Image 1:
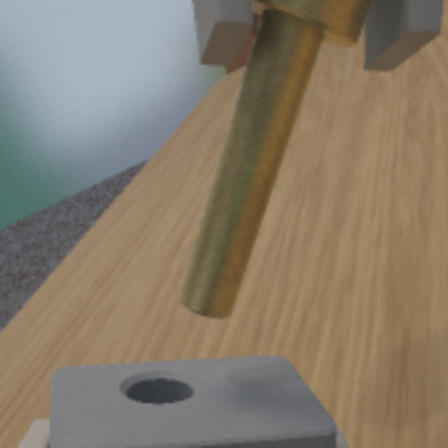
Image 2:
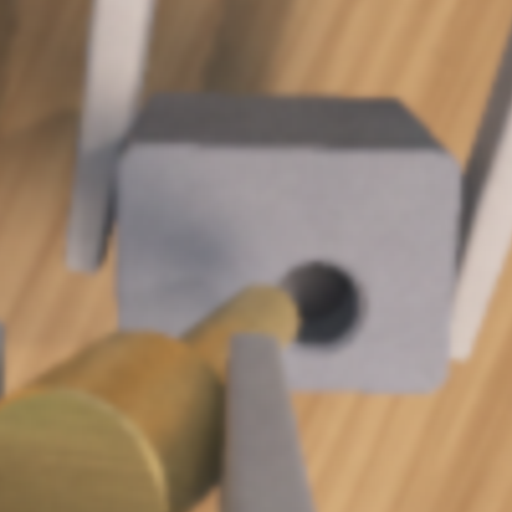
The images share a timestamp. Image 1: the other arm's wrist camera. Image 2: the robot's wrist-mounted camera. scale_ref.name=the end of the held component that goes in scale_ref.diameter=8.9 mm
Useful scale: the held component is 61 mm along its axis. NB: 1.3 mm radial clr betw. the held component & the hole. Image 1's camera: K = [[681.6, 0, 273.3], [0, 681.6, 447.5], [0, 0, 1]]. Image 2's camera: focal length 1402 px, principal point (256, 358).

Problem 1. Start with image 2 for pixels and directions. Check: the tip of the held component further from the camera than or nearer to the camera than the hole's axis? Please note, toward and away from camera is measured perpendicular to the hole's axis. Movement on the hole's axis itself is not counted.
Nearer
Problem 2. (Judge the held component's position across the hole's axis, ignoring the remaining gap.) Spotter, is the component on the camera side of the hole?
Yes
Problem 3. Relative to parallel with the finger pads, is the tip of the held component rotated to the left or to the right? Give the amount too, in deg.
Right, 17.9 degrees
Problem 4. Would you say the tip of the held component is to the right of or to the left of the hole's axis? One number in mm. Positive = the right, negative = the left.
-6.7
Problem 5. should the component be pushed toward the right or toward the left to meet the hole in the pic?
toward the right
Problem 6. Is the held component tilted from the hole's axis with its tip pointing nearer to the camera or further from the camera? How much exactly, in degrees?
Further, 5.1 degrees
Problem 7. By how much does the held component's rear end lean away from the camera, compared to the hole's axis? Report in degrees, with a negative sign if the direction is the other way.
-5.1
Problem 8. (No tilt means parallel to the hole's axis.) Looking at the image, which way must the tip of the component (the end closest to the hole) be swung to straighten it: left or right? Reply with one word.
left
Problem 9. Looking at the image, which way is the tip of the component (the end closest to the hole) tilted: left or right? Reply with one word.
right
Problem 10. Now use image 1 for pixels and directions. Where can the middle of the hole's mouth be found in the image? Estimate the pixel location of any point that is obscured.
(160, 386)
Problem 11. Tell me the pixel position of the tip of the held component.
(204, 308)
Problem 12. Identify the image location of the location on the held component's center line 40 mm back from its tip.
(289, 36)
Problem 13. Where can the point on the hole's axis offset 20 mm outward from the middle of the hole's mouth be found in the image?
(156, 270)
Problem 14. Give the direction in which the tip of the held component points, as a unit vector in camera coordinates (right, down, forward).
[-0.33, 0.84, 0.42]
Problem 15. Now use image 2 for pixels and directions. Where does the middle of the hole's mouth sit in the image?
(315, 306)
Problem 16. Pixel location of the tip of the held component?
(263, 318)
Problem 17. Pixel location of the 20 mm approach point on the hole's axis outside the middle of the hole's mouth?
(326, 353)
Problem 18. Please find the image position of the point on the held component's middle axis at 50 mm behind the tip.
(111, 450)
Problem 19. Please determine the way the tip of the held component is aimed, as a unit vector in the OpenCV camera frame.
[0.27, -0.25, 0.93]
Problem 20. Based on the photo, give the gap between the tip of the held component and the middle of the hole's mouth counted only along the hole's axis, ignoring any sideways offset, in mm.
14.3 mm
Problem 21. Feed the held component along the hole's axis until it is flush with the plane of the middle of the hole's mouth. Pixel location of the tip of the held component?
(261, 288)
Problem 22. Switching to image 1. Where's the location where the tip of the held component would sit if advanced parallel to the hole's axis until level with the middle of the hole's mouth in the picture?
(204, 389)
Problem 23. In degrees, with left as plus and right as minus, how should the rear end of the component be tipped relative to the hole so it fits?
+16.9°
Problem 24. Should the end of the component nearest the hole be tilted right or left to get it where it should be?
right
